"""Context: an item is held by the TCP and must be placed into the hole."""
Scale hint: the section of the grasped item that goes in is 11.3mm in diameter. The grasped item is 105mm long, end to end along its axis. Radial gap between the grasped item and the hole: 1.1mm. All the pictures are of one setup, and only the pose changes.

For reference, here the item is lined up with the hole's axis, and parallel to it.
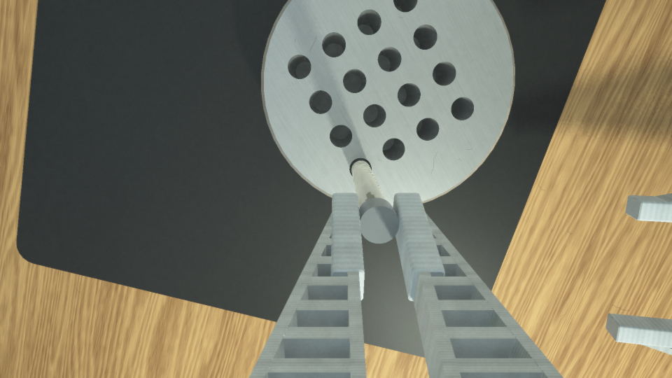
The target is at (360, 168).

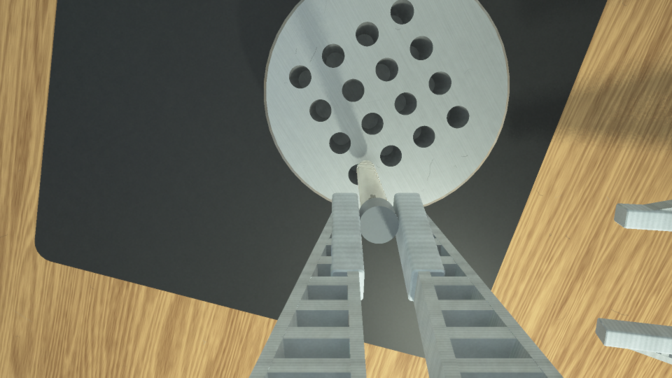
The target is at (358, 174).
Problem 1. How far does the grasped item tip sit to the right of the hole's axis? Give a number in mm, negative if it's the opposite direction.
+3.9
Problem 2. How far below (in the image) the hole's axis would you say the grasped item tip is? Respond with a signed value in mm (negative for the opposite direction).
-5.3
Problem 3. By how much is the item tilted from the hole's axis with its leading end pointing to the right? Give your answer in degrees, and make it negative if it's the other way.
0
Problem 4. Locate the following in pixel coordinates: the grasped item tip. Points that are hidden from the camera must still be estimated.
(365, 169)

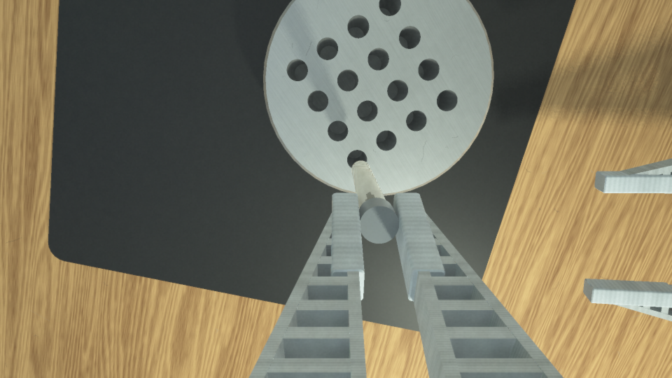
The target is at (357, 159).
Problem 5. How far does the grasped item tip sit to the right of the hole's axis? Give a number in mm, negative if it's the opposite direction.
+0.9
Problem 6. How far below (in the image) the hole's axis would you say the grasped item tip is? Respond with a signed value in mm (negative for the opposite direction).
+1.2
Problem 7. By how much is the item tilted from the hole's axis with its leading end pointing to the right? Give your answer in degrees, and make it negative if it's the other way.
0
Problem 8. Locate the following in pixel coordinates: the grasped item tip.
(360, 169)

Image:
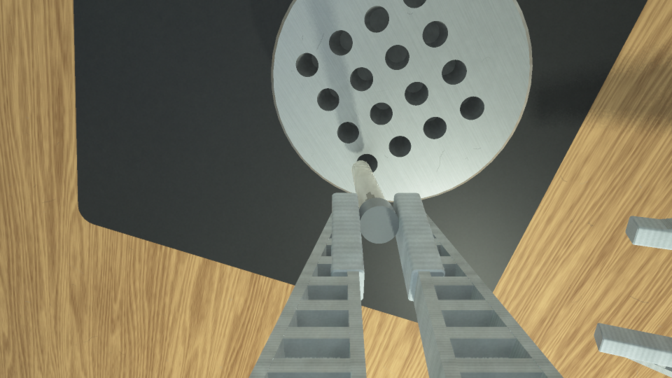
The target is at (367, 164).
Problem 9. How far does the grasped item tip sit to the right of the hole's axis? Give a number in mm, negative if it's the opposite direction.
-3.0
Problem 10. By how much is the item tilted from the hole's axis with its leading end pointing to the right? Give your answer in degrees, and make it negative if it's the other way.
-6
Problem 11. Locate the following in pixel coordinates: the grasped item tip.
(360, 169)

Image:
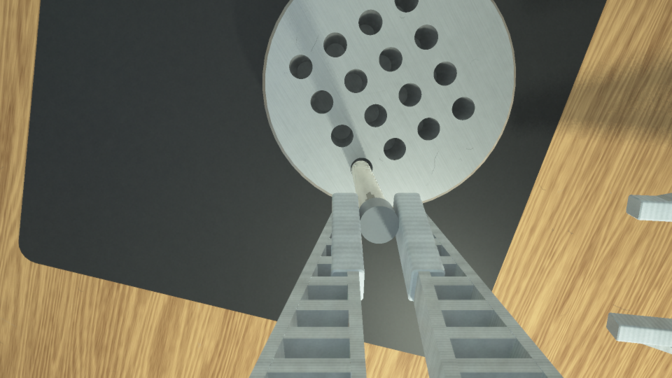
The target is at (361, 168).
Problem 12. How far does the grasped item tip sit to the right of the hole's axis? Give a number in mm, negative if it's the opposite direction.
-0.7
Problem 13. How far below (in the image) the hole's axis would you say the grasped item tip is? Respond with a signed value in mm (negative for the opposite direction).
+0.1
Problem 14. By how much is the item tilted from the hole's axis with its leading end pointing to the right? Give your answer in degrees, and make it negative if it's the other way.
0
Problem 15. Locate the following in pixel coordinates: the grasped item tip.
(360, 169)

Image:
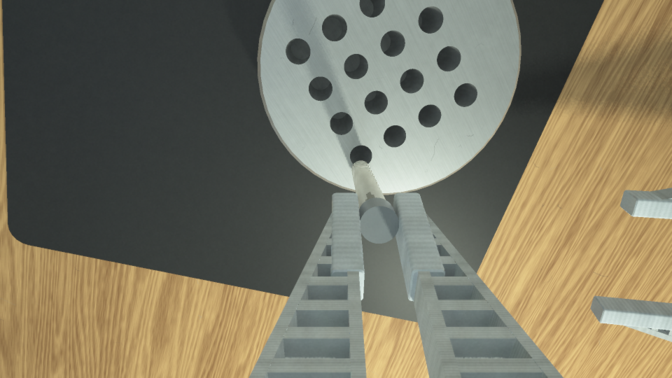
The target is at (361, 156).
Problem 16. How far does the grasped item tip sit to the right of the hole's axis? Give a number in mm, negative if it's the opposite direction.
-2.7
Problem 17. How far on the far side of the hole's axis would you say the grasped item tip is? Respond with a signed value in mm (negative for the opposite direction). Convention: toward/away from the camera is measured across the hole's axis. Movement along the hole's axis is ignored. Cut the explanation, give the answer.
+7.2
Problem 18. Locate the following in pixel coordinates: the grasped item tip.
(360, 169)

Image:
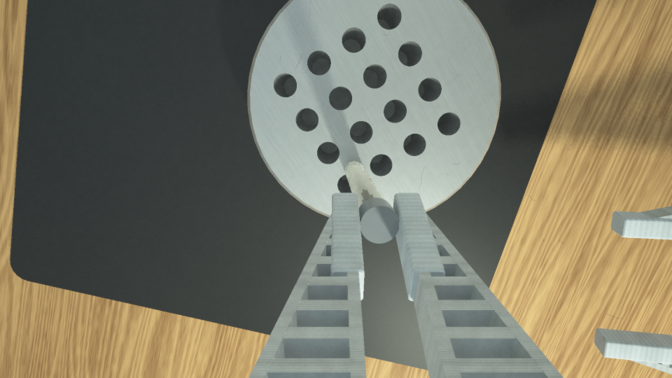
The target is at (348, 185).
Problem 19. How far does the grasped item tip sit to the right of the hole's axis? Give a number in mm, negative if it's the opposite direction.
+3.3
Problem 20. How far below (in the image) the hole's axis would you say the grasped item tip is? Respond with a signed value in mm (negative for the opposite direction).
-9.3
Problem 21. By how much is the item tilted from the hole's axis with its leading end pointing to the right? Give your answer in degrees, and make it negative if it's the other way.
-2
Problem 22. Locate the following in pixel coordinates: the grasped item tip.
(354, 170)

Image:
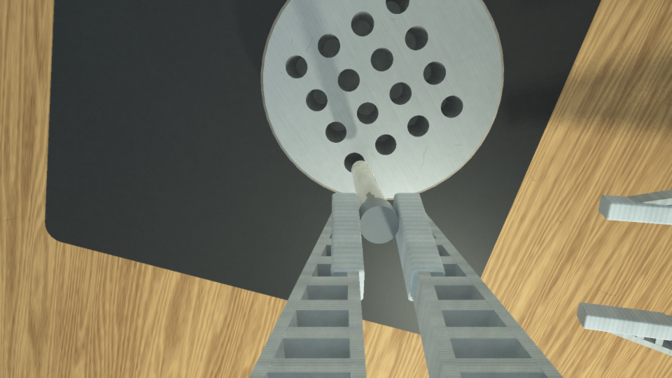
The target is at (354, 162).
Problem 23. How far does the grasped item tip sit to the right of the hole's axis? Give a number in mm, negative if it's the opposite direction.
+3.7
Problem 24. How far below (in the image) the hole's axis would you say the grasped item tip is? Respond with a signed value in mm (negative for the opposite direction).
-0.3
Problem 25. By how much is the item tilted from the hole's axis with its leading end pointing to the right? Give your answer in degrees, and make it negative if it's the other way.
-2
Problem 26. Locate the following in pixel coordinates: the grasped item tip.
(360, 169)
